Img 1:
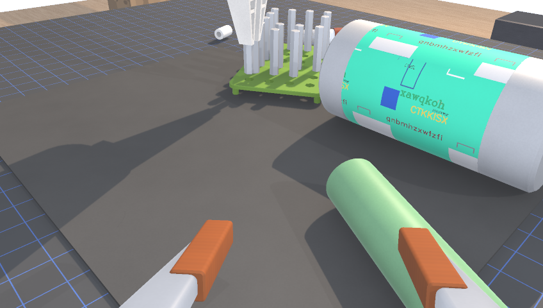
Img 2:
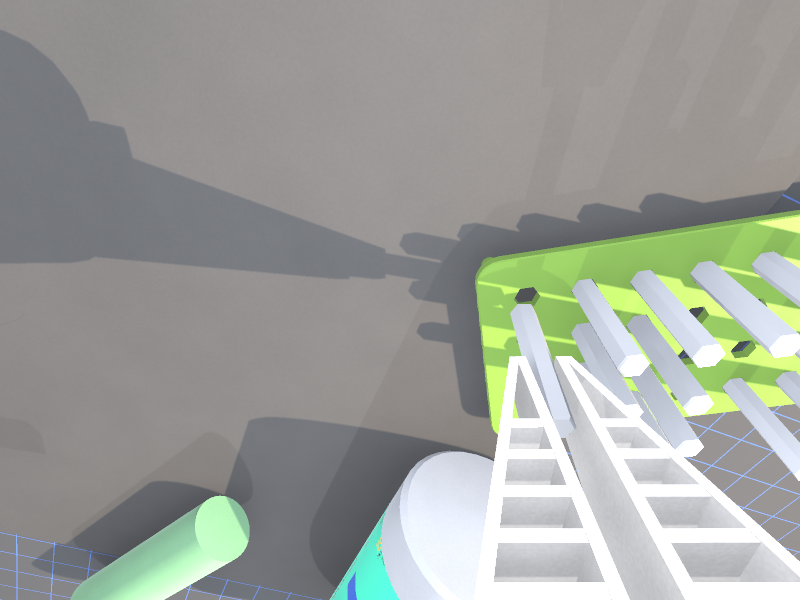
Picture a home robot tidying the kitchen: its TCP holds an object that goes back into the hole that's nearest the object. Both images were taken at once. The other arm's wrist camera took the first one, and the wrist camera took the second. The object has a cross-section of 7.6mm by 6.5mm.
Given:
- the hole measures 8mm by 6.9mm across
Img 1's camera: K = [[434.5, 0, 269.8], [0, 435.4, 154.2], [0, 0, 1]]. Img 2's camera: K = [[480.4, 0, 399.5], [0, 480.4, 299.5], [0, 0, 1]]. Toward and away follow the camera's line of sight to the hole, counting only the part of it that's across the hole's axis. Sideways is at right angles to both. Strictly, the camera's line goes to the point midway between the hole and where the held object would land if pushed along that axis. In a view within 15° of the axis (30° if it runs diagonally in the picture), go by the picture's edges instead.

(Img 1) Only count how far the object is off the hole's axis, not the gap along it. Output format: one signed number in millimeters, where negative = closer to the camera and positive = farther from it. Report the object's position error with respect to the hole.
-3
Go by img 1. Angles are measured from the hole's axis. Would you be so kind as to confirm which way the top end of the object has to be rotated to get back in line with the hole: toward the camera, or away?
Away
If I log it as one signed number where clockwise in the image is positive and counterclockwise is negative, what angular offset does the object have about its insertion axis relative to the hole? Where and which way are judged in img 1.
10°
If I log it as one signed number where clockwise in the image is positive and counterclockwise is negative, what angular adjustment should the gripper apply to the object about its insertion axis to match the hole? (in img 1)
-10°
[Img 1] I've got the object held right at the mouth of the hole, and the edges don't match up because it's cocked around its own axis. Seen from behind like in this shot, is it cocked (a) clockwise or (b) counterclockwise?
a
